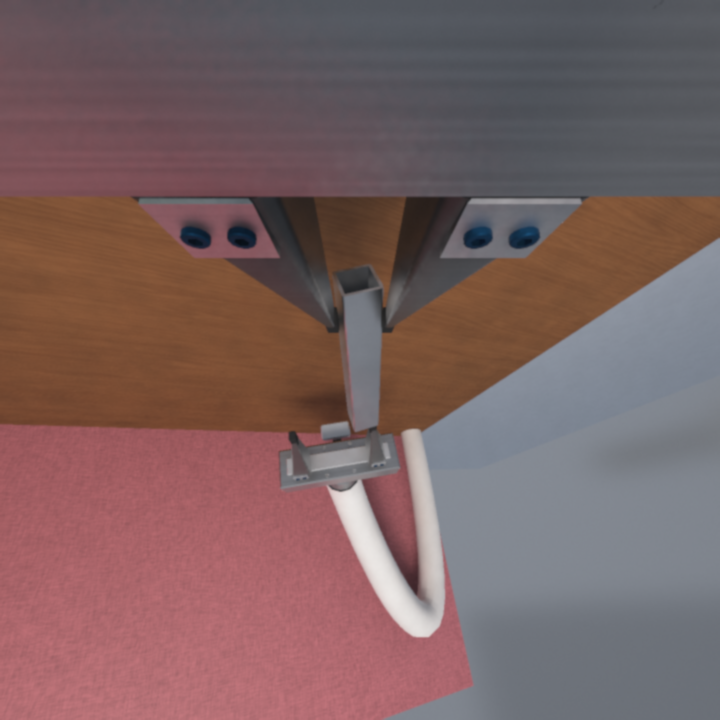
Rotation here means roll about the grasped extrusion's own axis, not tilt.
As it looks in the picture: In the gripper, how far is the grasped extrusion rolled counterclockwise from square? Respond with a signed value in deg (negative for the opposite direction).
17
